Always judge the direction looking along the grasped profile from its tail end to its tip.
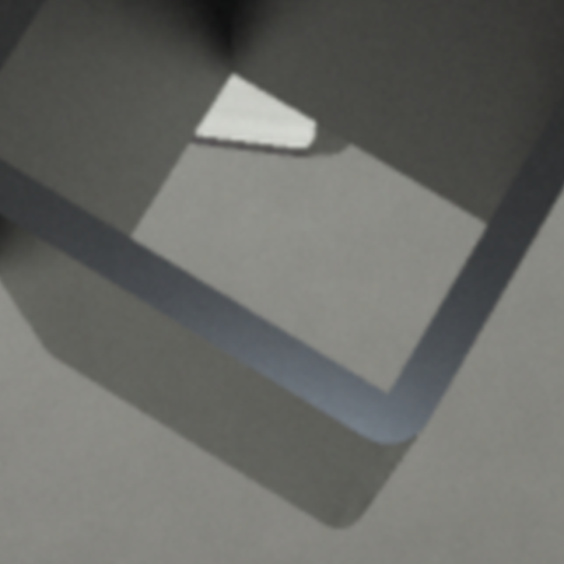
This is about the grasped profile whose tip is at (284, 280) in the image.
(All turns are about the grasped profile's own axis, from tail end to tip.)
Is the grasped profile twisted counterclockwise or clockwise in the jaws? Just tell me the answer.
Clockwise
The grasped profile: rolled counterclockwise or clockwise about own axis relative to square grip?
Clockwise
